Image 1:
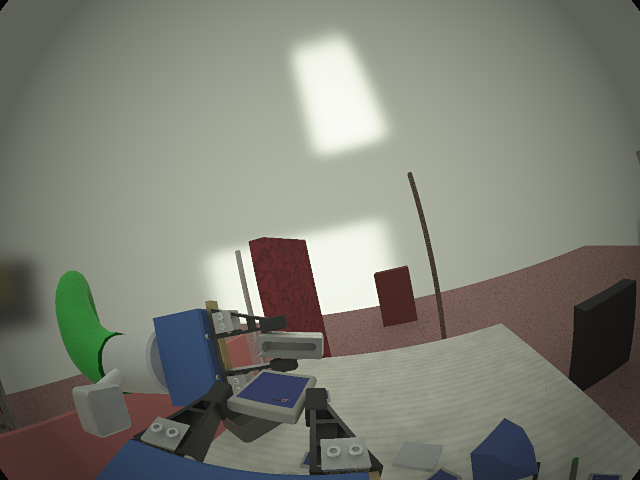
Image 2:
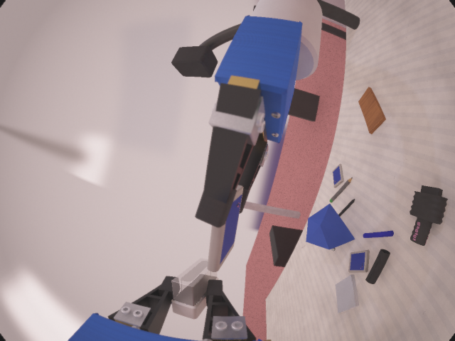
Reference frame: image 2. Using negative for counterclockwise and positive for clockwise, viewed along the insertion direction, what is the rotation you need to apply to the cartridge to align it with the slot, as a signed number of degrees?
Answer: -2°
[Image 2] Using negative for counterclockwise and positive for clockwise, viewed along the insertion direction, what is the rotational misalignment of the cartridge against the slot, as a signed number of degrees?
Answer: +2°
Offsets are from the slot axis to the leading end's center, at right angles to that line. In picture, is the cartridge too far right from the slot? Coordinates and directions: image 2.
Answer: Yes
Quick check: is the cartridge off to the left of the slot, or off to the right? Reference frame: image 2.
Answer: It's off to the right.
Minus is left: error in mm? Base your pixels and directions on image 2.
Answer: 17.5 mm
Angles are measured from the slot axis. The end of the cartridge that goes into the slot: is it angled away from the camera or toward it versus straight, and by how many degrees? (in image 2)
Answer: Away from the camera, 14°
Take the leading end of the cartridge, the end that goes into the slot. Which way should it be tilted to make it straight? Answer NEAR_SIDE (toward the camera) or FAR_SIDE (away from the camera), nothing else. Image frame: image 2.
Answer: NEAR_SIDE
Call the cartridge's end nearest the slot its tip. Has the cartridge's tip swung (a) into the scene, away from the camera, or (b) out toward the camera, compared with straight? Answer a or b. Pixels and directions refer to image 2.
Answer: a
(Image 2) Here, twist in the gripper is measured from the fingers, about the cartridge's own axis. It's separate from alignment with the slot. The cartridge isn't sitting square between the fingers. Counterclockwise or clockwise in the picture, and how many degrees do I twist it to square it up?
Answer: Counterclockwise, 2°
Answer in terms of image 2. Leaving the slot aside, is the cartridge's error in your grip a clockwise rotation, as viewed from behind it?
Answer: Yes
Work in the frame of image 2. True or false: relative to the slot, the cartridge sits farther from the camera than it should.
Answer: False
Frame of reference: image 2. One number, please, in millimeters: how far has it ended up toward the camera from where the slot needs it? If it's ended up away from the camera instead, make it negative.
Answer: +5.6 mm
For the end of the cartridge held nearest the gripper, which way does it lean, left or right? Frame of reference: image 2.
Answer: right
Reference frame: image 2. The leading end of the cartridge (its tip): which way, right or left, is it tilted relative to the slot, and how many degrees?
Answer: Left, 4°
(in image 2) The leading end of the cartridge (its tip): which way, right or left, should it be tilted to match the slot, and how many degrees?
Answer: Right, 4°
